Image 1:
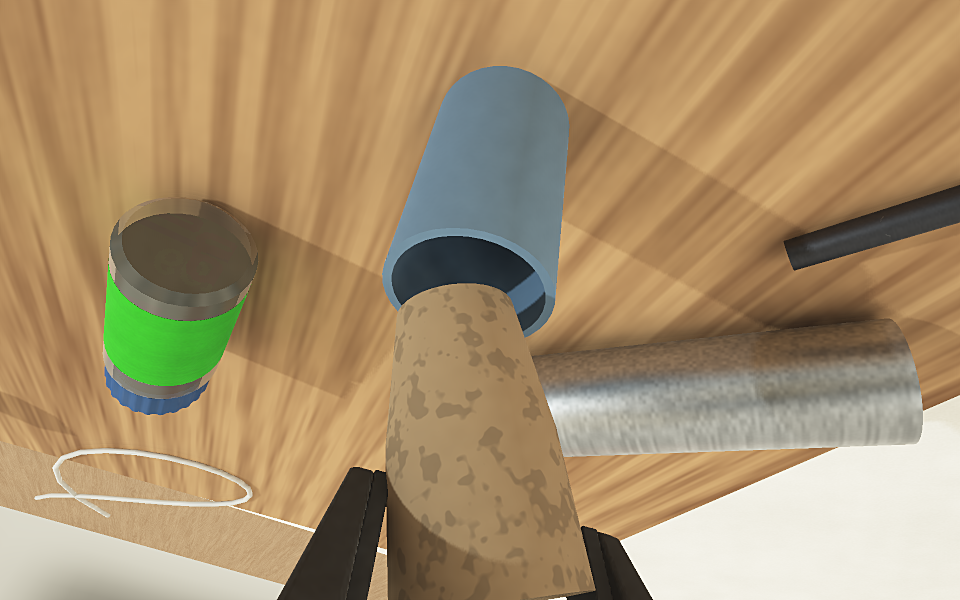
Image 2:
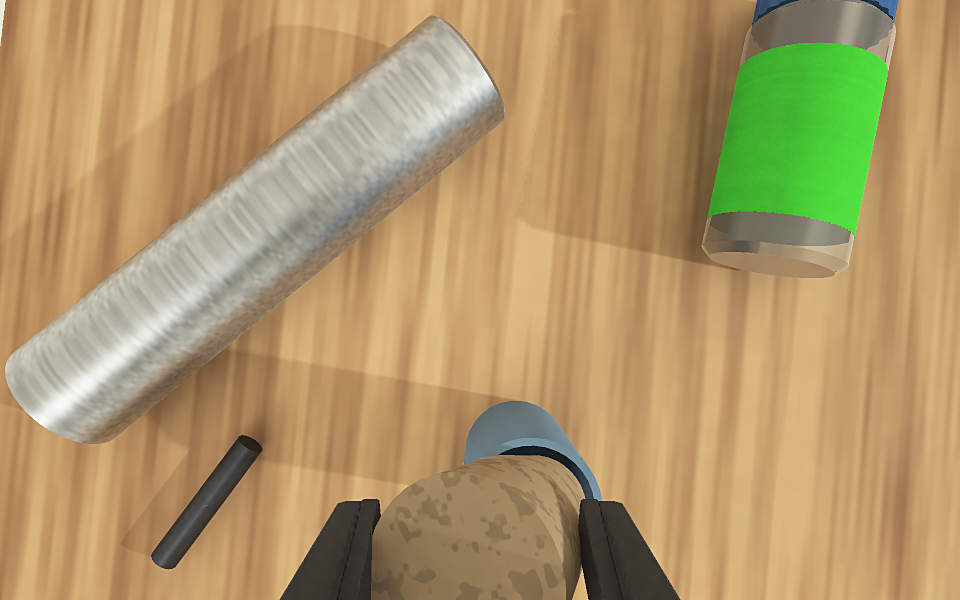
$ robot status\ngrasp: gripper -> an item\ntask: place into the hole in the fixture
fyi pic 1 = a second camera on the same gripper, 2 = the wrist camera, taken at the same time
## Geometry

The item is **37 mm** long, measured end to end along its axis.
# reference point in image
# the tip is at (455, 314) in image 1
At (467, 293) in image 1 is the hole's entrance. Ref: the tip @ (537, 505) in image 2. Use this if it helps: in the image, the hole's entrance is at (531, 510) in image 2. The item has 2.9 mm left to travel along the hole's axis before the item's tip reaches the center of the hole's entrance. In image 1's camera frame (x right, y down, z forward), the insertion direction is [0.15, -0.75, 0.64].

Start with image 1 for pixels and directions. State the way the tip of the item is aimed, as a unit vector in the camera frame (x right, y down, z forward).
[-0.13, -0.86, 0.49]
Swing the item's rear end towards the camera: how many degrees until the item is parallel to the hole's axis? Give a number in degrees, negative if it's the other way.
+9
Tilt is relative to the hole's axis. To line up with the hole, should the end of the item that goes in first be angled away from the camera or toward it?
away
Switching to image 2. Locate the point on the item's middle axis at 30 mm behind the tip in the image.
(480, 561)
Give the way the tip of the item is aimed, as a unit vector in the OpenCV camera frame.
[0.32, 0.12, 0.94]
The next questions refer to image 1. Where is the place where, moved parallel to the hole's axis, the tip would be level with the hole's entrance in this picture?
(458, 298)
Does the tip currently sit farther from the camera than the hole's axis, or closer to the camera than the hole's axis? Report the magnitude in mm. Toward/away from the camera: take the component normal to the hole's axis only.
farther, 1.6 mm
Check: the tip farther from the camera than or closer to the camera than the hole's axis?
farther
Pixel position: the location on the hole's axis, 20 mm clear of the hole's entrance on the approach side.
(440, 418)
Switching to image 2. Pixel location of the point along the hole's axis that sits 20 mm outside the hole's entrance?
(544, 560)
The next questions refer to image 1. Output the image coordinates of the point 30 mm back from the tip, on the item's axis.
(484, 541)
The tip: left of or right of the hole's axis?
left
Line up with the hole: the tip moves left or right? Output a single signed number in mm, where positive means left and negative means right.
-1.1
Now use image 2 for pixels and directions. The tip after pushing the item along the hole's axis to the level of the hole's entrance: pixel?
(535, 500)
